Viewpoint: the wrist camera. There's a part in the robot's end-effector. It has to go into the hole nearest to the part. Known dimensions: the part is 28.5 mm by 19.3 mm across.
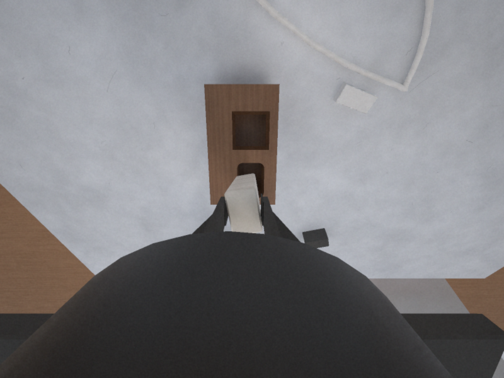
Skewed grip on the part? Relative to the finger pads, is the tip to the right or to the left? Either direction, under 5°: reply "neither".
neither

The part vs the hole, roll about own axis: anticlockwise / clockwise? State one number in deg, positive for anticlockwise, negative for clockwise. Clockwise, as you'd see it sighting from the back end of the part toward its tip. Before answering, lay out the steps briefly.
Across its tip, its midline runs from (239, 190) to (256, 187)
Matched to the hole, that would run from (238, 188) to (256, 188)
So it's rolled about 10° anticlockwise
Answer: 10

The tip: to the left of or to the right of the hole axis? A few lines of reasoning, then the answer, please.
Tip at (247, 188), hole at (250, 180)
Gap along the axis ≈ 1.6 mm
Pushed straight in, it lands at (247, 188)
Its miss has a component of 3.1 px to the left
Scale that way ≈ 1.0 px/mm
Offset = 3.1 / 1.0 = 3.1 mm
Answer: left

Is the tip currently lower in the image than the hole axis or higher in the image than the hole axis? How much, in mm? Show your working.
Tip at (247, 188), hole at (250, 180)
Gap along the axis ≈ 1.6 mm
Pushed straight in, it lands at (247, 188)
Its miss has a component of 7.5 px toward the bottom of the picture
Scale that way ≈ 0.96 px/mm
Offset = 7.5 / 0.96 = 7.8 mm
Answer: 7.8 mm lower

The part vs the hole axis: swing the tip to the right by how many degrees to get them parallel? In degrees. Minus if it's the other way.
-1

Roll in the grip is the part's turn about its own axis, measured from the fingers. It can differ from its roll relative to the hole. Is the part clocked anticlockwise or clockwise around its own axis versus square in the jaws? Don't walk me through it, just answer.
anticlockwise

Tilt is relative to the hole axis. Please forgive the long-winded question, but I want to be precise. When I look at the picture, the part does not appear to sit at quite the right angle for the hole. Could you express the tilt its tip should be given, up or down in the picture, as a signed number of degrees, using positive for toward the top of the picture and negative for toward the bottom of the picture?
+6°

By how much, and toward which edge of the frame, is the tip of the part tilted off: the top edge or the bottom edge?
6° toward the bottom edge

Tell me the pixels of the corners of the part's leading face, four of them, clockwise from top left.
(236, 177), (253, 174), (258, 200), (241, 202)

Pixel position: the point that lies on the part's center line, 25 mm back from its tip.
(246, 193)

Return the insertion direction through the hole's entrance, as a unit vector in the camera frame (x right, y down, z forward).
[0.00, -0.27, 0.96]

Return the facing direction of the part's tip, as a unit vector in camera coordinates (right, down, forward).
[0.02, -0.16, 0.99]

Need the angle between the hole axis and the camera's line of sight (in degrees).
14

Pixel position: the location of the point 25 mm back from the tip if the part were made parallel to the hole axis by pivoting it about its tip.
(247, 196)
